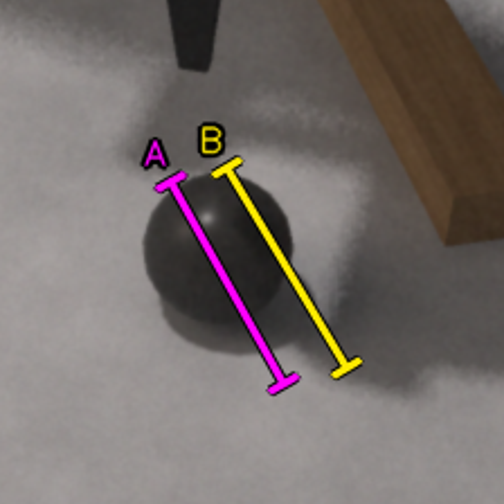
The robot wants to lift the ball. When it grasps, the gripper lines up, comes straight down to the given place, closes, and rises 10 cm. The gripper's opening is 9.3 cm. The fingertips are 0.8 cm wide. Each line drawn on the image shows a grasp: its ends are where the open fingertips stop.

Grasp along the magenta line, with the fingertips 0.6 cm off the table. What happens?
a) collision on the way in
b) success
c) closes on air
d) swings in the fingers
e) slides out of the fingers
b
